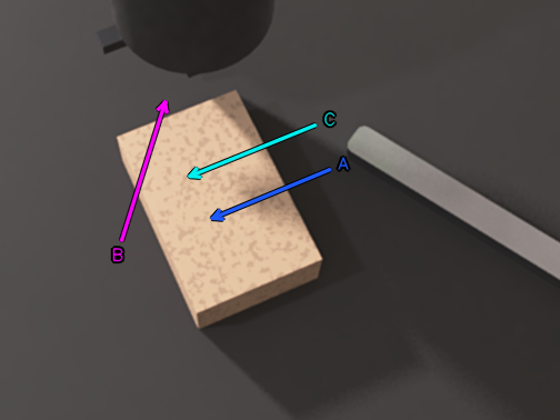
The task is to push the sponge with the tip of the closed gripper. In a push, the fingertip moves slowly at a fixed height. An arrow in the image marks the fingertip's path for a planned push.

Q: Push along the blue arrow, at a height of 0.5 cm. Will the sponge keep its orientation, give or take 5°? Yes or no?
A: Yes

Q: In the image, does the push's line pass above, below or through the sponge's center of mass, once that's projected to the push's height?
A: Through it

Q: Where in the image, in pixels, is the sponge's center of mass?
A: (217, 207)

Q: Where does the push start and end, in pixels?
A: From (329, 169) to (212, 218)
